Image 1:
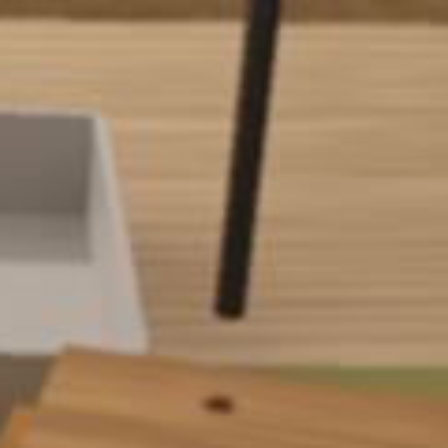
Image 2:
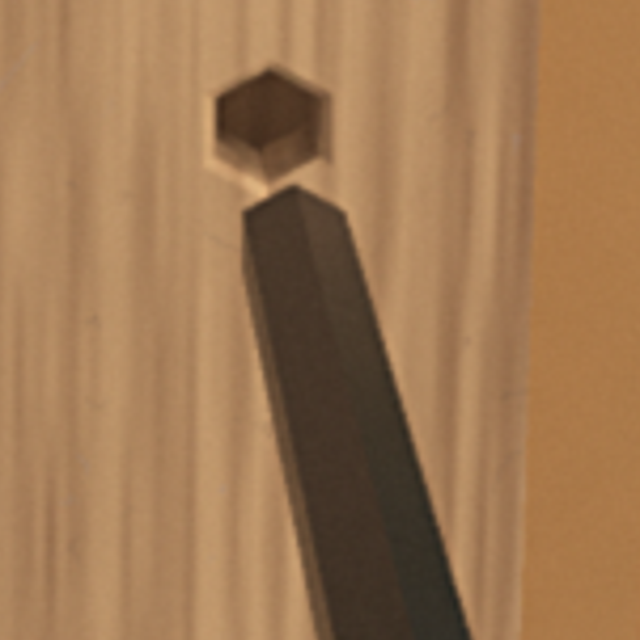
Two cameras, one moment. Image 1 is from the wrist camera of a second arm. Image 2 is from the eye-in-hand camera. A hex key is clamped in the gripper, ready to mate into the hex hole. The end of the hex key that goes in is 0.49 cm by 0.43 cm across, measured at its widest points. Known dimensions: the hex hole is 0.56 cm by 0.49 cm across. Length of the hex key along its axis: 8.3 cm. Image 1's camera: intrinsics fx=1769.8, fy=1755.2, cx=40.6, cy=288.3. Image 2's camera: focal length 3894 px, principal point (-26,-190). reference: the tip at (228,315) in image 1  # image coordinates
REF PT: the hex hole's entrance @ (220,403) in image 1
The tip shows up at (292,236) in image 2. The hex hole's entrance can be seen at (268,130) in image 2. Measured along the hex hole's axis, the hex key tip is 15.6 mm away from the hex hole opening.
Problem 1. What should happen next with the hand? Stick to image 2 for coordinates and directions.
It's lined up and straight, so guide it straight in.
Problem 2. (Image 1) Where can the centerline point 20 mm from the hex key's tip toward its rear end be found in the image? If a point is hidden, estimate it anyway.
(242,194)
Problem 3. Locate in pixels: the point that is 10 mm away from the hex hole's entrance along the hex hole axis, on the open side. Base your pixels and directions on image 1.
(226,347)
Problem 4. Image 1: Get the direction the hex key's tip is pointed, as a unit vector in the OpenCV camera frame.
[-0.05, 0.89, 0.44]
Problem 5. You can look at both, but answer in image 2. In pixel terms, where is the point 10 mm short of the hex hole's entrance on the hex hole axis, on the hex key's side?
(284,199)
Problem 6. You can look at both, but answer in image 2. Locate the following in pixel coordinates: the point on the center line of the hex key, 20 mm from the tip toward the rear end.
(336,414)
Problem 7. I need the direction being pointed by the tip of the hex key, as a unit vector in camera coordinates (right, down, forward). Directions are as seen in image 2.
[0.00, -0.21, 0.98]
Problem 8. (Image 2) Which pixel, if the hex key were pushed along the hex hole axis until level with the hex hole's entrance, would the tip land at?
(265,126)
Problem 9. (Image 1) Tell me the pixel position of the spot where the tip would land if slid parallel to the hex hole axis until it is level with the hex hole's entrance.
(218,404)
